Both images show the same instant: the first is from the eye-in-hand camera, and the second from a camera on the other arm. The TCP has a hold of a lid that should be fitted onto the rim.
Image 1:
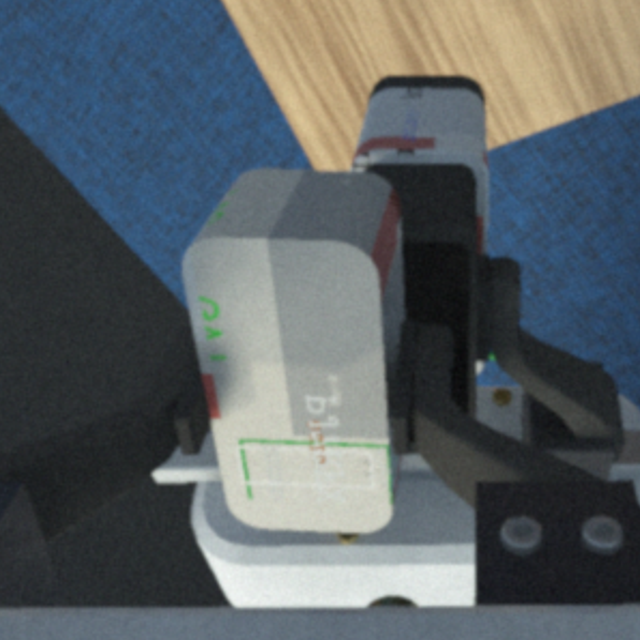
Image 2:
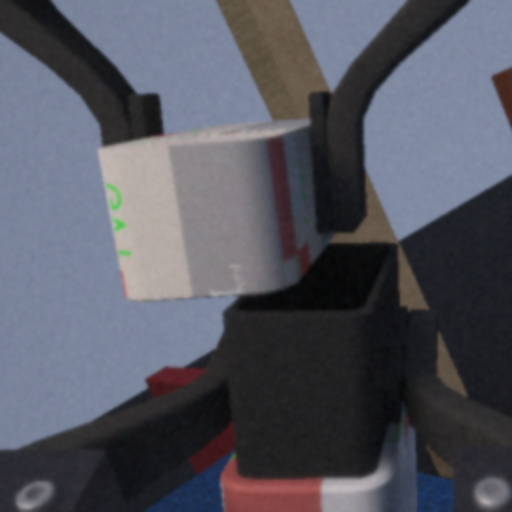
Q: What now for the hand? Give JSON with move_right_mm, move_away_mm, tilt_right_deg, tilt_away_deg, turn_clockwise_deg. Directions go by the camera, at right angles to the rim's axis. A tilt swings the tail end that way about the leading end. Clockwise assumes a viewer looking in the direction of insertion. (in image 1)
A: {"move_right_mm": 15.1, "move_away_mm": 4.8, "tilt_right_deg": 3, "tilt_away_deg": -1, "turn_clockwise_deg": 0}
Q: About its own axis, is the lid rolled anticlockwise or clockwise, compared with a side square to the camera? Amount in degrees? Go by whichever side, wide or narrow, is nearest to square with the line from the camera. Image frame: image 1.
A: anticlockwise, 21 degrees
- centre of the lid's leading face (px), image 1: (326, 316)
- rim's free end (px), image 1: (415, 349)
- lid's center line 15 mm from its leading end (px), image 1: (306, 373)
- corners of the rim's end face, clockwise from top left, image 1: (344, 225), (478, 225), (475, 454), (362, 454)
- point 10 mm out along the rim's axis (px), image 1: (412, 386)
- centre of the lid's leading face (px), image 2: (251, 255)
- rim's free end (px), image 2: (324, 273)
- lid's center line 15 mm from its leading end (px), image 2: (239, 168)
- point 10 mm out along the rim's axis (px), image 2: (321, 212)
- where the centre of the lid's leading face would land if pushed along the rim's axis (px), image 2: (252, 262)
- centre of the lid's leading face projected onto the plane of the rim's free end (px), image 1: (327, 311)
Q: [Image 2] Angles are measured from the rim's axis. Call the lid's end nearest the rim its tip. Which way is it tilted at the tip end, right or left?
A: right
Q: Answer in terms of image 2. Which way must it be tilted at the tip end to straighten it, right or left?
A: left
